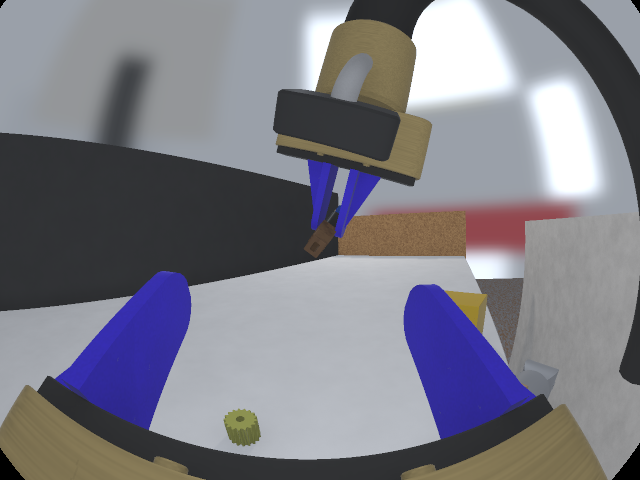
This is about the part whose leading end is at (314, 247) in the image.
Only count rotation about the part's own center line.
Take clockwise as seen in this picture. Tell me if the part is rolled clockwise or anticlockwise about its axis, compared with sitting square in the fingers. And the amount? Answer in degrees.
clockwise, 22.3°

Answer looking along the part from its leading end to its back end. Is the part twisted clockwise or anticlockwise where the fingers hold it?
clockwise
